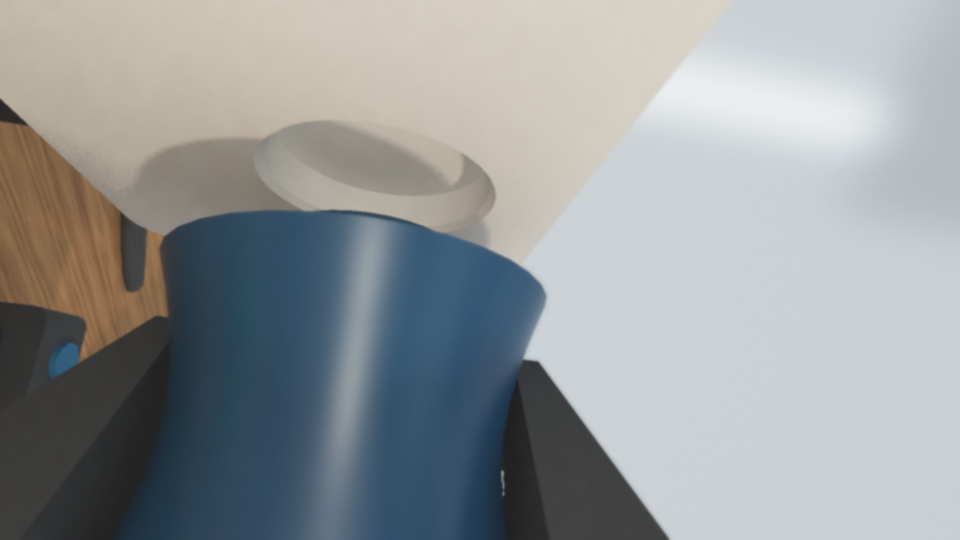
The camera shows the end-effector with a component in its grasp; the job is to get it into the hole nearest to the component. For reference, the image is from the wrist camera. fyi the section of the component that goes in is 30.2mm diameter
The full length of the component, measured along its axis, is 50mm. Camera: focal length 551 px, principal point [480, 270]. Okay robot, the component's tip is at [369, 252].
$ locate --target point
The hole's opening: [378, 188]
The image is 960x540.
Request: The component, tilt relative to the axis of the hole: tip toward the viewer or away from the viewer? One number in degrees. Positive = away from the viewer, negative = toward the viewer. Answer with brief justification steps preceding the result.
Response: If it were straight, the component would be seen about 71° from end-on
It's seen about 69° from end-on
Its tail end leans 71 - 69 = 2° toward the viewer, so its tip points away from the viewer
Answer: 2
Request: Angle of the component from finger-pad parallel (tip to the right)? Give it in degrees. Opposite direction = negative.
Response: -1
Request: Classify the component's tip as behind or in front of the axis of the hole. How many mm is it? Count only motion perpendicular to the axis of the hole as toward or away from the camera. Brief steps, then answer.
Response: Tip at [369, 252], hole at [378, 188]
Gap along the axis ≈ 5.9 mm
Pushed straight in, it lands at [375, 217]
Its miss has a component of 28.9 px away from the viewer
Scale that way ≈ 2.76 px/mm
Offset = 28.9 / 2.76 = 10.5 mm
Answer: 10.5 mm behind
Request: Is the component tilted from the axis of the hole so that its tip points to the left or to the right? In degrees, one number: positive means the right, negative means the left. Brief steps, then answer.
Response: Tip at [369, 252]
30 mm back along its center line: [339, 456]
If it were straight, that would be at [338, 456]
The difference has a component of 1.5 px to the right
At about 7.52 px/mm, that's 1.5 / 7.52 = 0.2 mm
Its tail end leans asin(0.2 / 30) = 0° that way
Answer: 0
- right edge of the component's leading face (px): [460, 265]
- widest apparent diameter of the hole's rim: 229 px
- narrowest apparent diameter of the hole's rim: 100 px
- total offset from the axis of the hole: 10.5 mm
